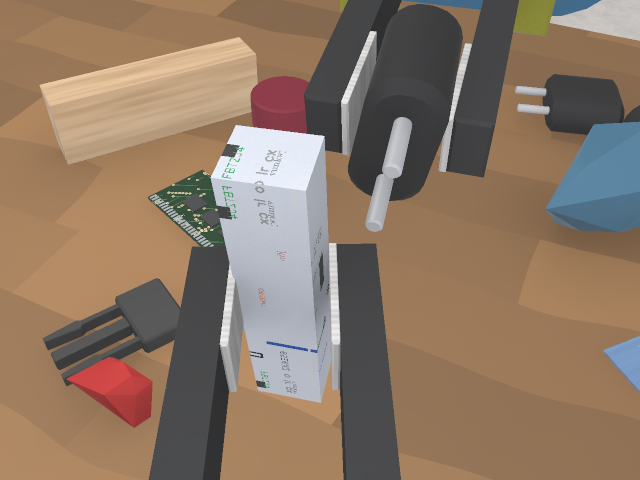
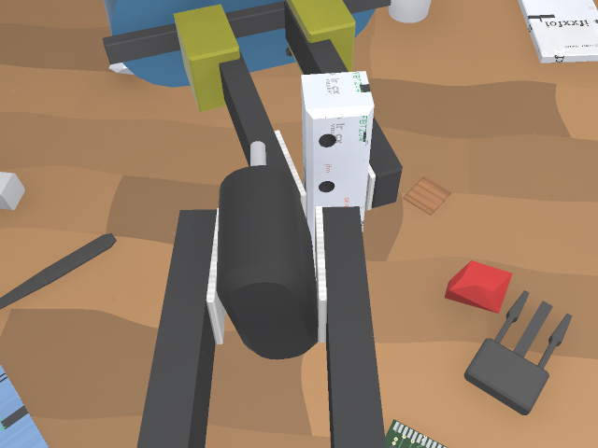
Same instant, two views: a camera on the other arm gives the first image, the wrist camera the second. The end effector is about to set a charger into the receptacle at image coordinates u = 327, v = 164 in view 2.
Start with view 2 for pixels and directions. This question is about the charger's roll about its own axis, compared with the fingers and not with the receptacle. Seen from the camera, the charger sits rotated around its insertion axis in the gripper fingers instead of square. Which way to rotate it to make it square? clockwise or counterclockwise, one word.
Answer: clockwise
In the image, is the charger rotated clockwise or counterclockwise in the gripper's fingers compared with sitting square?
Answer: counterclockwise
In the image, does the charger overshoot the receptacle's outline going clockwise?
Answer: No.
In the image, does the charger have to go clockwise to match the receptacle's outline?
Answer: Yes.
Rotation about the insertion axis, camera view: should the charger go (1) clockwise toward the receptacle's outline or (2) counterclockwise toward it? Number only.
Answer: 1
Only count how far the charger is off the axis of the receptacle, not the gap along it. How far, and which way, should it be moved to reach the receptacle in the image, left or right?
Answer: 18.5 mm right
